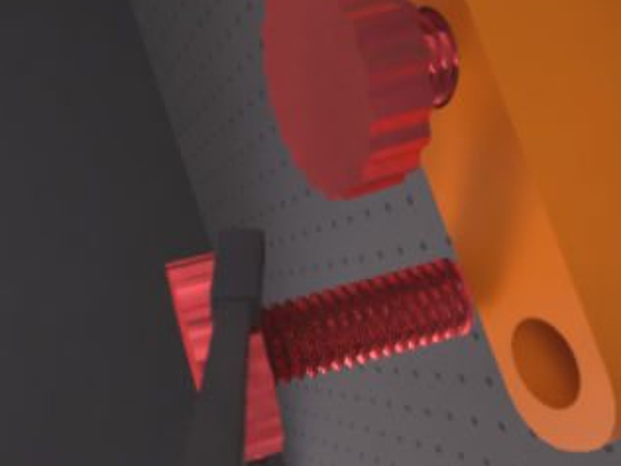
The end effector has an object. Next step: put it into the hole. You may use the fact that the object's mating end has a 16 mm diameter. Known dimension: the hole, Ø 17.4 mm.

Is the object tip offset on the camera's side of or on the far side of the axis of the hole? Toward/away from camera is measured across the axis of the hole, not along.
Far side

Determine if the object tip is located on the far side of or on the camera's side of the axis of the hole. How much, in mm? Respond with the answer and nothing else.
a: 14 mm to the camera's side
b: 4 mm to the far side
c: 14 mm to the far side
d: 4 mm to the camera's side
c

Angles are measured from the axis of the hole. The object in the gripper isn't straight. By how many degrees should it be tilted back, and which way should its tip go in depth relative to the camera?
9°, tip away from the camera

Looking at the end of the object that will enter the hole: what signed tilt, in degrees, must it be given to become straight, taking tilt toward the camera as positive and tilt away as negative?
-9°

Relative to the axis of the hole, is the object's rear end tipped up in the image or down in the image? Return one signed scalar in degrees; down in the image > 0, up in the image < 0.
-6

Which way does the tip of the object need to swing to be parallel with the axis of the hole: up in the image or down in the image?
Up

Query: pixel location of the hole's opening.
(544, 363)

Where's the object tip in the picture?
(456, 295)

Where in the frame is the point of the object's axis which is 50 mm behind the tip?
(206, 363)

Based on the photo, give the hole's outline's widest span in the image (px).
99 px

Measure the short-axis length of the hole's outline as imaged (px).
59 px

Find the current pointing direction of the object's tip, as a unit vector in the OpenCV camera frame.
[0.95, -0.26, 0.17]

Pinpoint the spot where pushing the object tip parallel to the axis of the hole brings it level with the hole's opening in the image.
(466, 291)
